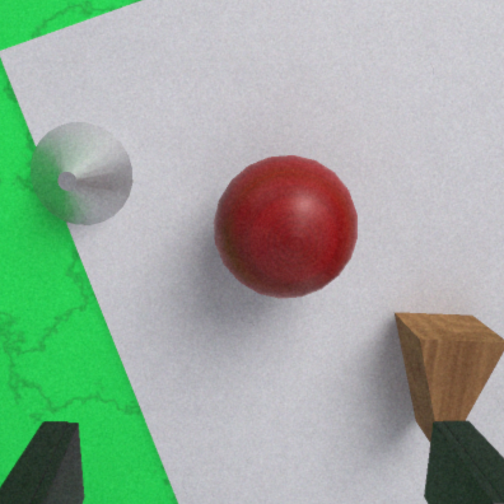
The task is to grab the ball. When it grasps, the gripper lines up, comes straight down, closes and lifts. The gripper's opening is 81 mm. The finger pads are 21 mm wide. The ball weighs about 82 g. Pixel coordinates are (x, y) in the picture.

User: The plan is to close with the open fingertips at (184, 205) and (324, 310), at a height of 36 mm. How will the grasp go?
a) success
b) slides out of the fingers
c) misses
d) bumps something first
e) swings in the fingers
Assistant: a
